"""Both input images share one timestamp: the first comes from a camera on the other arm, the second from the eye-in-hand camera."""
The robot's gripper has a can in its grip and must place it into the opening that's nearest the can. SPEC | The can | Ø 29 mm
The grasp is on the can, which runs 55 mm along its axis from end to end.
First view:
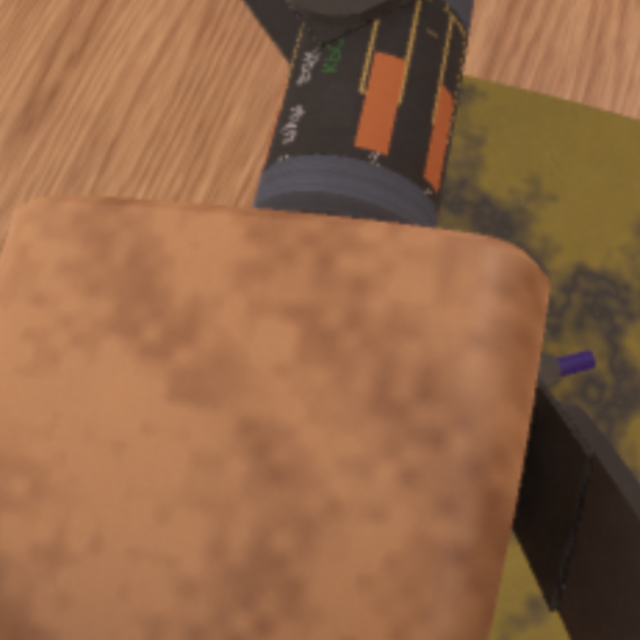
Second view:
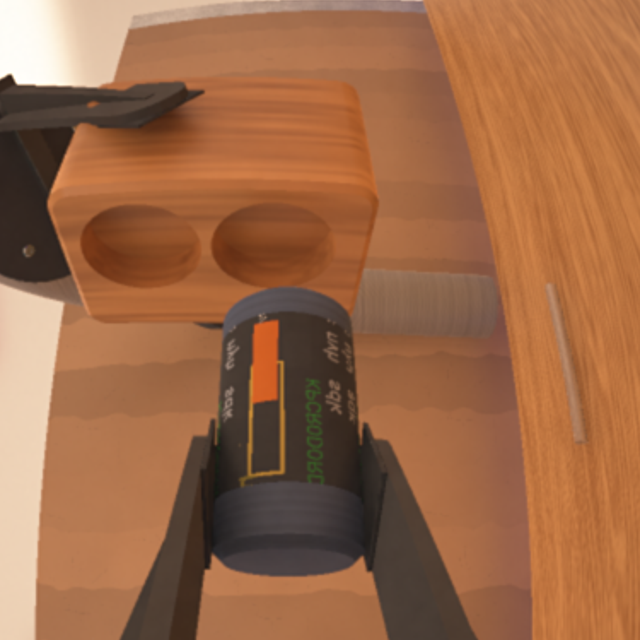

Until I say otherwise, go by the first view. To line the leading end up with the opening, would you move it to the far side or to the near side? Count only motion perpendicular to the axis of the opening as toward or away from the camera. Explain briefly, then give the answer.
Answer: The first view: leading end at (337, 248), opening at (301, 378)
The second view: leading end at (287, 321), opening at (273, 248)
Let g be the gap along the axis, d the offset away from the first view's camera, and s the offset to the right in the first view
s ≈ 1.0 mm
In the first view it looks 21.3 mm out along the axis: 0.96 g - 0.27 d = 21.3
In the second view it looks 3.3 mm across the axis (right is positive): 0.98 d + 0.22 s = 3.3
Solving: g = 23.1 mm, d = 3.1 mm
Answer: near side
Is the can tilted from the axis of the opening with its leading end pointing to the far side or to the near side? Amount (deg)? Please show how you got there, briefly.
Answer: Leading end at (337, 248)
30 mm back along its center line: (372, 93)
If it were straight, that would be at (370, 93)
The difference has a component of 0.1 px to the near side
At about 3.22 px/mm, that's 0.1 / 3.22 = 0.0 mm
Its tail end leans asin(0.0 / 30) = 0° that way
Answer: 0°
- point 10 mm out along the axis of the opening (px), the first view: (315, 315)
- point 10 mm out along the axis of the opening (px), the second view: (273, 278)
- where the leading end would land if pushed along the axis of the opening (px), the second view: (286, 249)
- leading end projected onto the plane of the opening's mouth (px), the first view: (307, 385)
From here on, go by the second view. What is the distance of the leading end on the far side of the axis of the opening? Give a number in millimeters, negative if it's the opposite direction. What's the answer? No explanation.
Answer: +0.3
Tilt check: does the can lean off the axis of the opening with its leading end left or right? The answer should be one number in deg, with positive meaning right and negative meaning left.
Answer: 0
